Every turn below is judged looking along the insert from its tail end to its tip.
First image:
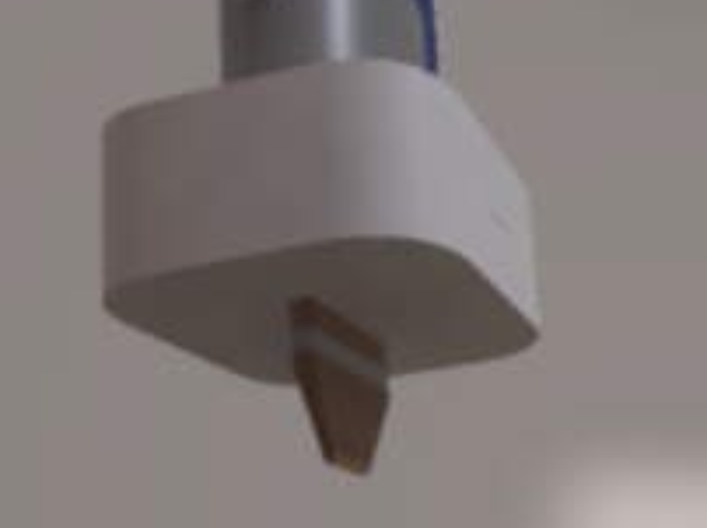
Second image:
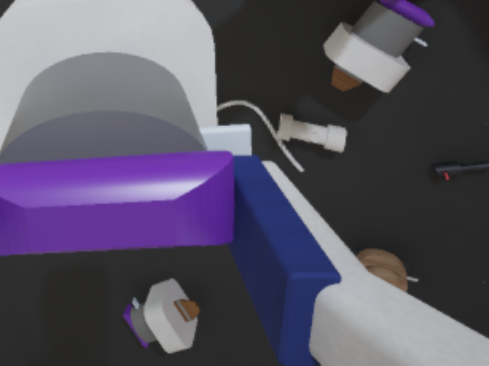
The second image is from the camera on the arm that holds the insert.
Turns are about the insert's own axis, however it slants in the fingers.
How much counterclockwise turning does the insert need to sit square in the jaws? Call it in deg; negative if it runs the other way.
-6
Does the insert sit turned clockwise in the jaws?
No
